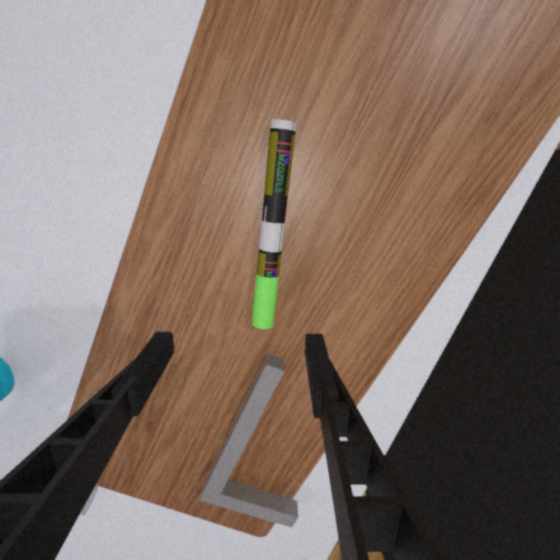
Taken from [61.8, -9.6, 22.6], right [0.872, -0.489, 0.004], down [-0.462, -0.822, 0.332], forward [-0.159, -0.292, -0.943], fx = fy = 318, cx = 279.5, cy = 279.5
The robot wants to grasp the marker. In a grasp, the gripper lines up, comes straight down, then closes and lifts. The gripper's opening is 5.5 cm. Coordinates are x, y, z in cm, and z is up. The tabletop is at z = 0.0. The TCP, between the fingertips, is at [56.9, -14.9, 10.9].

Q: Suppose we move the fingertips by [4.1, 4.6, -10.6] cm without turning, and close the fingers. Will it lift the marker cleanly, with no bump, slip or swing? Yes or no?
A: Yes

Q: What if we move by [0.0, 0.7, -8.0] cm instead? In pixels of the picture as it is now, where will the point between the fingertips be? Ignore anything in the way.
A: [248, 271]

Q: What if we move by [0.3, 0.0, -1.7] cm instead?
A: [249, 321]
